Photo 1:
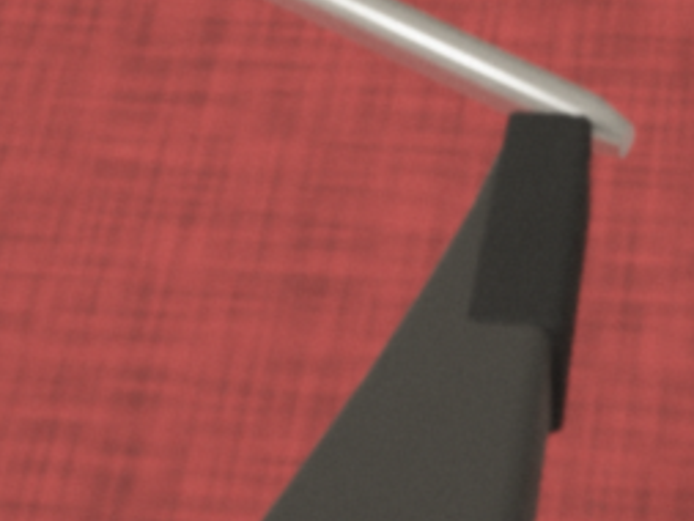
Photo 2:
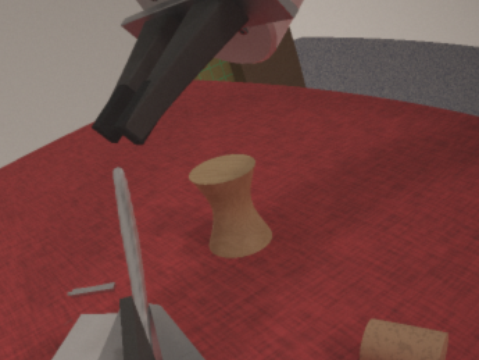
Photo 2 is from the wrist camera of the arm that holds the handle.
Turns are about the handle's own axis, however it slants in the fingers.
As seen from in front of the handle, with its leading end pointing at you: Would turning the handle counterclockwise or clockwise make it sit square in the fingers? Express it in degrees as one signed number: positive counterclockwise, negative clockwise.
23
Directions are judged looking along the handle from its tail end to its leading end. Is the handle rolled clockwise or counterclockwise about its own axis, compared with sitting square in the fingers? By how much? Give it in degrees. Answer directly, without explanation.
23° counterclockwise
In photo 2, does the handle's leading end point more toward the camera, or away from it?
Away
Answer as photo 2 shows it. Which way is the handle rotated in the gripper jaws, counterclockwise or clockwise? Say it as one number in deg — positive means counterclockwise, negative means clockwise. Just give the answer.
23
